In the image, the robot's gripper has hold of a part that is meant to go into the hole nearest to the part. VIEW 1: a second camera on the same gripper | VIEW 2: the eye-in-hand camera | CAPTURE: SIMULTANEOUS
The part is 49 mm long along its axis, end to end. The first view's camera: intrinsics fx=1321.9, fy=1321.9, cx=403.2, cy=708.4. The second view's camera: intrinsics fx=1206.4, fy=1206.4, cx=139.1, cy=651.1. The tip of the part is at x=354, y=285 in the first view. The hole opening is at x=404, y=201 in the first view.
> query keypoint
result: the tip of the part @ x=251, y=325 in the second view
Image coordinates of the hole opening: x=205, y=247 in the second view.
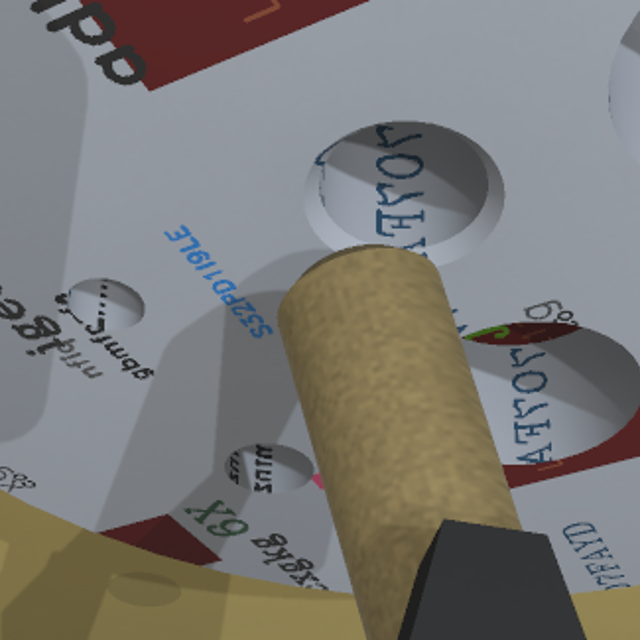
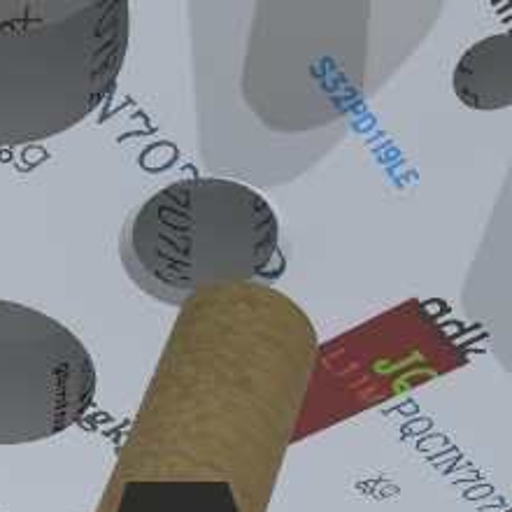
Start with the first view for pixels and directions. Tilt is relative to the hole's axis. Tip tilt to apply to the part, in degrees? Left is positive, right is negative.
-14.8°
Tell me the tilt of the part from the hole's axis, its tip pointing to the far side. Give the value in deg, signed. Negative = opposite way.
-6.7
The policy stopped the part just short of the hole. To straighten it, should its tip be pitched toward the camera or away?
Its tip should be pitched away from the camera.
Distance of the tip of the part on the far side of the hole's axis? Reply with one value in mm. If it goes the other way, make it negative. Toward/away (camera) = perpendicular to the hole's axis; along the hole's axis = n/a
-1.5
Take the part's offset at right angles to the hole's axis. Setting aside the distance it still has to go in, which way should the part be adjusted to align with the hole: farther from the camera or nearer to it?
Farther
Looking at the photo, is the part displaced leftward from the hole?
Yes
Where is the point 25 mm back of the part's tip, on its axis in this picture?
x=425, y=519
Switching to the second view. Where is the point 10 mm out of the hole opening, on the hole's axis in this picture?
x=205, y=311
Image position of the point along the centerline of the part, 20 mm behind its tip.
x=201, y=459
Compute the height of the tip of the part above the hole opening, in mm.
11.7 mm
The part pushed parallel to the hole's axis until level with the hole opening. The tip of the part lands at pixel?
x=249, y=249
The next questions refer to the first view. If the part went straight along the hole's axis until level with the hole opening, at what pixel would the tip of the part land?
x=354, y=189
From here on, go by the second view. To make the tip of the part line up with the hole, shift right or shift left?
left
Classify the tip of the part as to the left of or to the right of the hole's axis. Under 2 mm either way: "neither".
right
